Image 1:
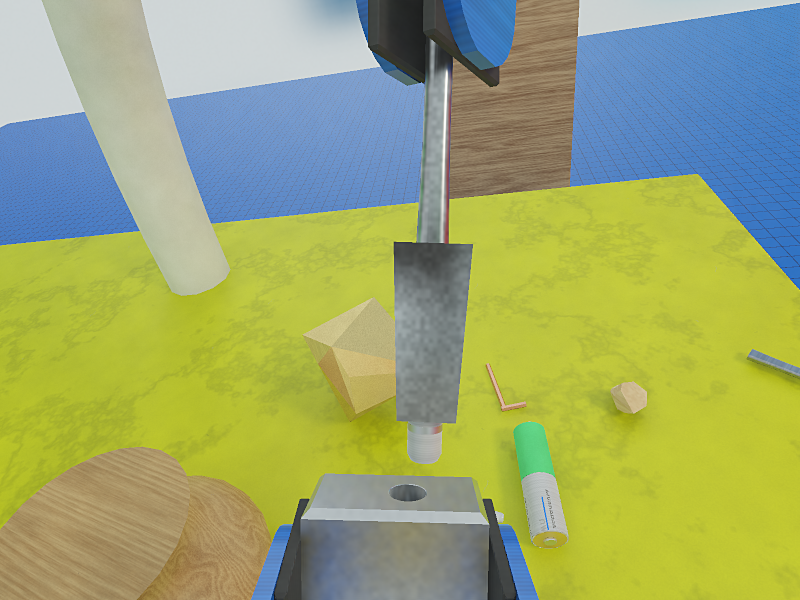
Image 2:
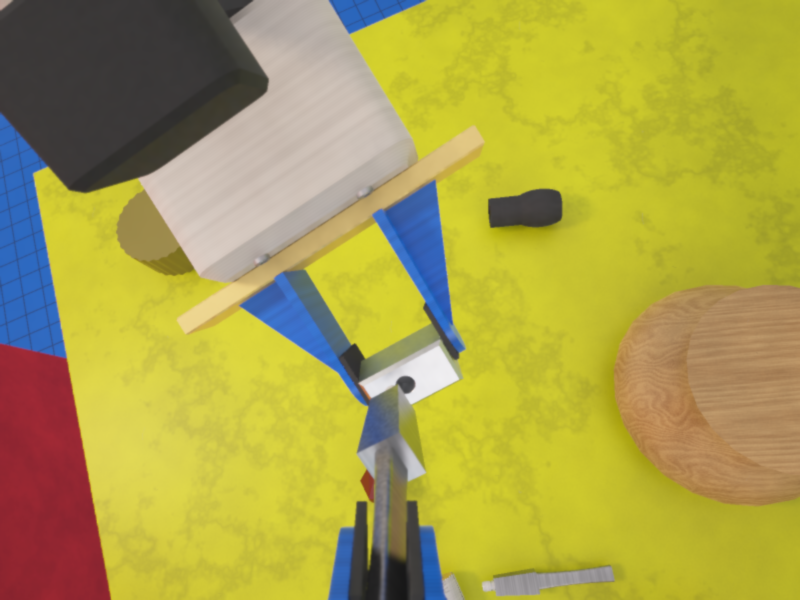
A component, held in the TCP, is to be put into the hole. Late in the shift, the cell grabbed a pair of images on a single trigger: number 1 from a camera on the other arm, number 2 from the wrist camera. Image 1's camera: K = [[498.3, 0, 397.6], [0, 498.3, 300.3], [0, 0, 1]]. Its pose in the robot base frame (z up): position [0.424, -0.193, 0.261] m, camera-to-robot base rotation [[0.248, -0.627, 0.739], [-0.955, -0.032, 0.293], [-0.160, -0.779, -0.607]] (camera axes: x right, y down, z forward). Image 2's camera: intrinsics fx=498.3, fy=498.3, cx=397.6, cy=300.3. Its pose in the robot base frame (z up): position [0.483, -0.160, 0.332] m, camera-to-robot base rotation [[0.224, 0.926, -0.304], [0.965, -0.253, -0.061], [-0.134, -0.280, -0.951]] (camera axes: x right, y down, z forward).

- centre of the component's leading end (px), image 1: (423, 458)
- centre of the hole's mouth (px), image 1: (407, 492)
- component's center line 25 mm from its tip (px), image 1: (430, 287)
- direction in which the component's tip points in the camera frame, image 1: [-0.03, 1.00, 0.08]
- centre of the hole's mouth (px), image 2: (405, 385)
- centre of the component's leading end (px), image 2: (393, 391)
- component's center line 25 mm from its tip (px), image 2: (391, 446)
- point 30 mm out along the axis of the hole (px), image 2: (410, 446)
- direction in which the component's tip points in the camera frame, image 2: [0.00, -0.31, 0.95]
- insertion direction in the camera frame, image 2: [-0.02, -0.30, 0.95]
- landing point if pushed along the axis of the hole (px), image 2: (393, 380)
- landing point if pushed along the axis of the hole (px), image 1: (423, 502)
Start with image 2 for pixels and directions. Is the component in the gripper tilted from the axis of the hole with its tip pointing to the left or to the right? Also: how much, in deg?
1.4° right
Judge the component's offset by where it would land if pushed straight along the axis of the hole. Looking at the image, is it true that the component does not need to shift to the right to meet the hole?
No
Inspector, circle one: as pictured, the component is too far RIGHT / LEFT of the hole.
Left
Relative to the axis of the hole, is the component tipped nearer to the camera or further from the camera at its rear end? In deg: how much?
0.3° further
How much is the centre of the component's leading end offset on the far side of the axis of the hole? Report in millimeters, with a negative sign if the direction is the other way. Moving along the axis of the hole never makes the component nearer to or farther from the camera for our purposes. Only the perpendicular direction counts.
-1.6
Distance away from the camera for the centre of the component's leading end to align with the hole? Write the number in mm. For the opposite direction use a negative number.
1.6
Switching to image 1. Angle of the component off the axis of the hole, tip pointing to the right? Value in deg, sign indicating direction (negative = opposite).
-1.4
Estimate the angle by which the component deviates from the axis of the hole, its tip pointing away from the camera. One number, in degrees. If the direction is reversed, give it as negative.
0.4
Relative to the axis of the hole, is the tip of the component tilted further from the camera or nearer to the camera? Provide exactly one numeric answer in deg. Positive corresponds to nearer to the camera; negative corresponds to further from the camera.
-0.4
